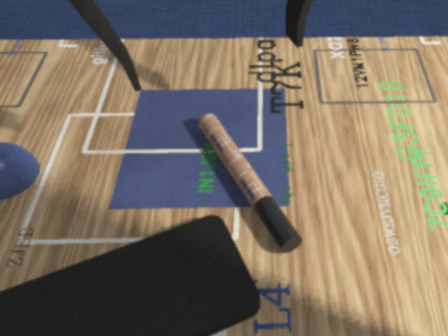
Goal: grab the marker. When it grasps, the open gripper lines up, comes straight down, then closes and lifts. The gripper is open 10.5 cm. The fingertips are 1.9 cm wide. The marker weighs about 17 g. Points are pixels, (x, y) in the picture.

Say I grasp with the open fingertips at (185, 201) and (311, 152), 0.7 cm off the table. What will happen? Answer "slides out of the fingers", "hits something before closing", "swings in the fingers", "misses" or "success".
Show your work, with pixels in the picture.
Way in: clear.
The fingers overlap it by 0.9 cm from their tips.
Width at the pads: 1.5 cm
Once gripped, the pads press on it head-on.
Weight: about 17 g
Center of mass: (245, 176), 0.1 cm horizontally from the middle of where it's gripped
The pads can hold that.
Answer: success
